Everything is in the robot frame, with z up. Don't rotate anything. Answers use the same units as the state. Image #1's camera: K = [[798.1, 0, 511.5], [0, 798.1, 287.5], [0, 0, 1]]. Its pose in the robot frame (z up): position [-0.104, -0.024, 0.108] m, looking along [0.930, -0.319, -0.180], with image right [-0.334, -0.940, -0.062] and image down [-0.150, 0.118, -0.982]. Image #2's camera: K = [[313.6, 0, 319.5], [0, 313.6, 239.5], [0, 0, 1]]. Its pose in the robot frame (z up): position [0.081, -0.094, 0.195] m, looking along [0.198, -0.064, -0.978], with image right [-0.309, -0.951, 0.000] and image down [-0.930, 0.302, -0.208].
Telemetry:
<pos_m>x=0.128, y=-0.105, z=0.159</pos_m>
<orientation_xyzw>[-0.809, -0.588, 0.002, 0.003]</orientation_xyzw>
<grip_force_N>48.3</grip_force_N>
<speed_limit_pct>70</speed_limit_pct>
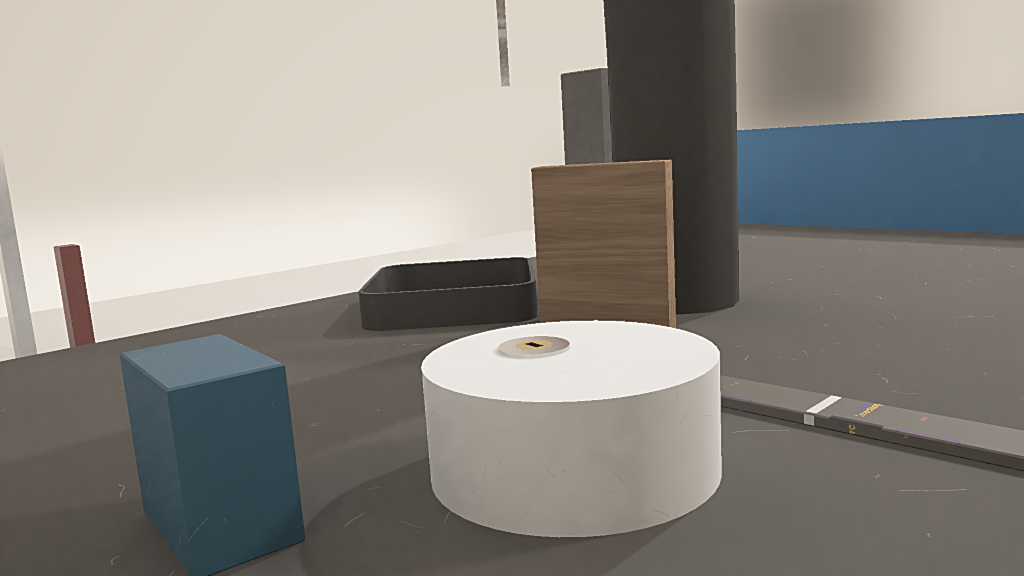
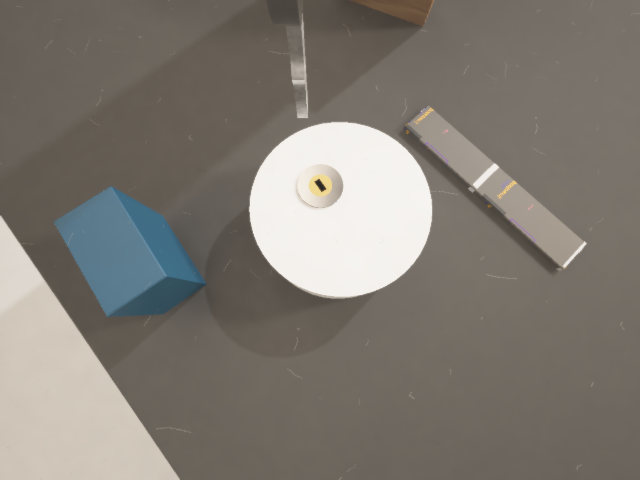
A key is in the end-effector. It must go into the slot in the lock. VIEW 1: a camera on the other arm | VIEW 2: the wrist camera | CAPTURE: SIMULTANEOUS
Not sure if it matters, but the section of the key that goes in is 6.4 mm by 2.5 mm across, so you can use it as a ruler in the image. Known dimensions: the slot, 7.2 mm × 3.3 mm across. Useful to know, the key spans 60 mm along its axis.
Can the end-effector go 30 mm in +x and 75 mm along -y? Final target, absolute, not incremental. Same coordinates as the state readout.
x=0.158, y=-0.180, z=0.159
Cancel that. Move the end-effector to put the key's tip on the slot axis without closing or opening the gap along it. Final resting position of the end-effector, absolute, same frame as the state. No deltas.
x=0.141, y=-0.114, z=0.159
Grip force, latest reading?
48.3 N
